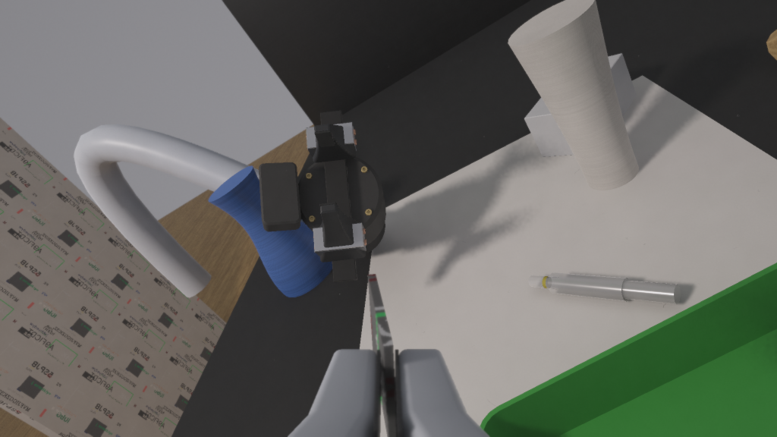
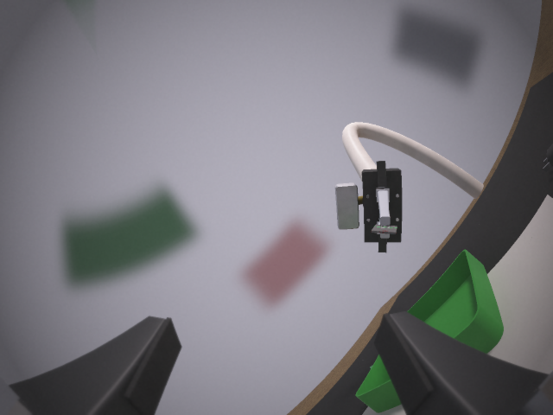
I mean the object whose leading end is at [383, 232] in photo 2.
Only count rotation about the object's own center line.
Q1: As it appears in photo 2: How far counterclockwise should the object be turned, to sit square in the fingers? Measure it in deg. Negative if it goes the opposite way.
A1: 2
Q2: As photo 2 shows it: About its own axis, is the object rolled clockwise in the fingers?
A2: yes
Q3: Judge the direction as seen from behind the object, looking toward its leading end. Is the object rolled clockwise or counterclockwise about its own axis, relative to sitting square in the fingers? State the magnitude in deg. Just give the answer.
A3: counterclockwise, 2°
